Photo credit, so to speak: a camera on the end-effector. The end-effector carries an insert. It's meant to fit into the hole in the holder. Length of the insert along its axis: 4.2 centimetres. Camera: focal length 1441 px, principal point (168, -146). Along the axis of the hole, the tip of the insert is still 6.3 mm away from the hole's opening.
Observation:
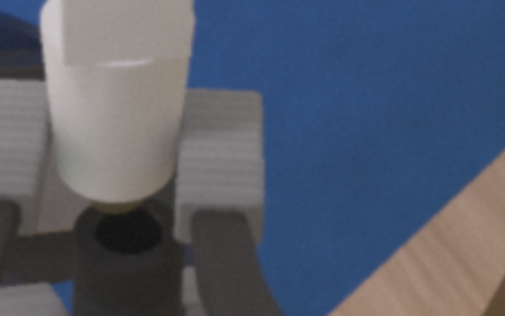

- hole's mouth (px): (128, 229)
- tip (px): (115, 193)
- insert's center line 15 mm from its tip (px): (116, 102)
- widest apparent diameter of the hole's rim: 68 px
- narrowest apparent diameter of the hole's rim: 46 px
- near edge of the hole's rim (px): (128, 253)
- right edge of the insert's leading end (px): (145, 193)
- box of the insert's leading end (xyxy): [85, 172, 145, 214]
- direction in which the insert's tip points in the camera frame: [-0.03, 0.87, 0.49]
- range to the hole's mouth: 19.7 cm
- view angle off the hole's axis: 49°
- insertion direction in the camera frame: [-0.03, 0.90, 0.44]
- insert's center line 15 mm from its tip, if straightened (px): (117, 98)
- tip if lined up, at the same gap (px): (129, 192)
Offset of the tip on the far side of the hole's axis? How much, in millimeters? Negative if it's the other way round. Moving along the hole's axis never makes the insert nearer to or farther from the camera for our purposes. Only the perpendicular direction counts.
-0.2
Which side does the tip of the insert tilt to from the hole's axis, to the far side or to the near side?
far side
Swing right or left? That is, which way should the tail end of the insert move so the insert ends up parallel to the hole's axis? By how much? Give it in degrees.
0°
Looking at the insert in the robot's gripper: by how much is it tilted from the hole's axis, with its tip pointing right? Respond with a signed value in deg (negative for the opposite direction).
0
